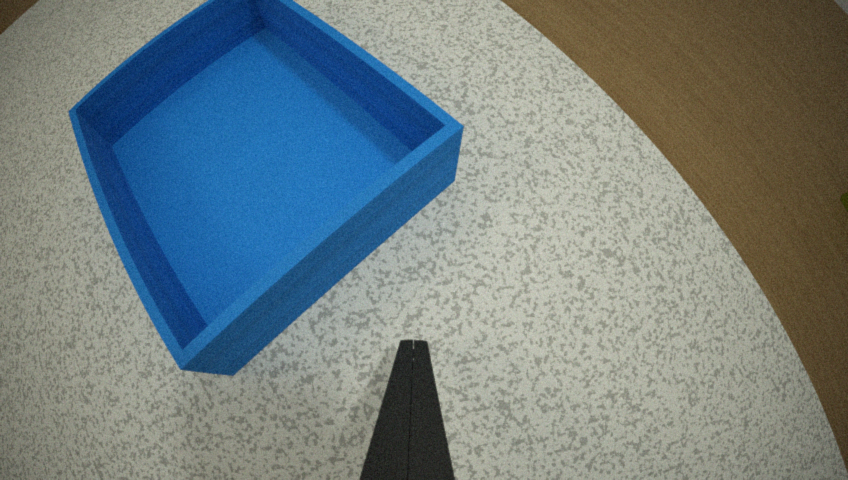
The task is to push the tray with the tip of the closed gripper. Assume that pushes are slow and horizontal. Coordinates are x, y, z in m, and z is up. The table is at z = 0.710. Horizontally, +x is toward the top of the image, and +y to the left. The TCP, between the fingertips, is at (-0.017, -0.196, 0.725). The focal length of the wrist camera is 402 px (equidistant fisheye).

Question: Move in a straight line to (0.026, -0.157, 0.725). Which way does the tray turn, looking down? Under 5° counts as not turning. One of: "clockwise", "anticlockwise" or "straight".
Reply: straight
